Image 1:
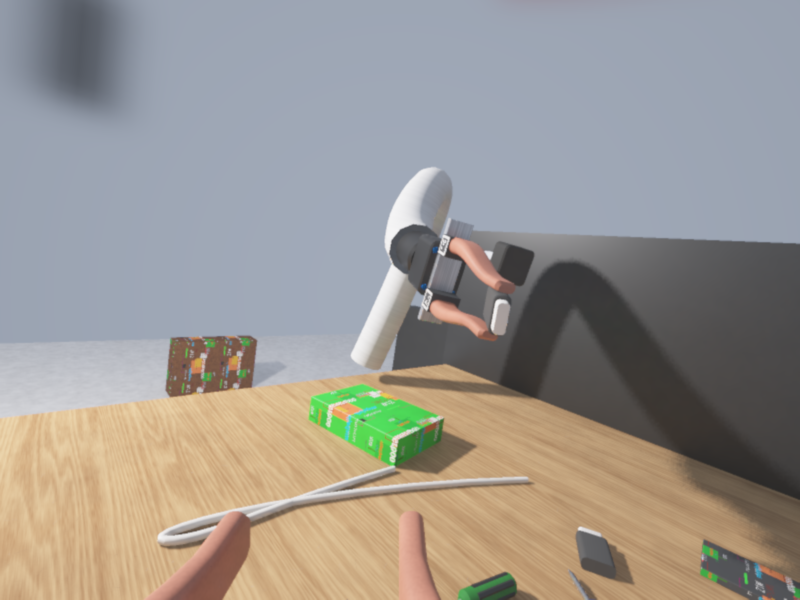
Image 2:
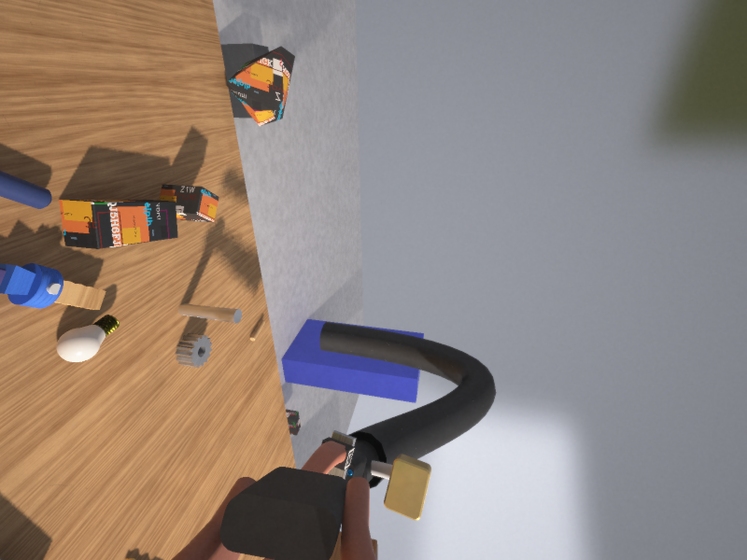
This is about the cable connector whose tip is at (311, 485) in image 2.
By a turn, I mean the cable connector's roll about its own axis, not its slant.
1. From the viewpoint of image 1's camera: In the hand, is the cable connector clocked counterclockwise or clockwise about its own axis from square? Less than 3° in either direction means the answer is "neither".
counterclockwise

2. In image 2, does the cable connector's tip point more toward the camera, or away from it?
away

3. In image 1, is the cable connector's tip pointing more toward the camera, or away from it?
toward

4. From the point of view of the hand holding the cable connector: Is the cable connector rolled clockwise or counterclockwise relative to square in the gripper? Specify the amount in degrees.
clockwise, 9°
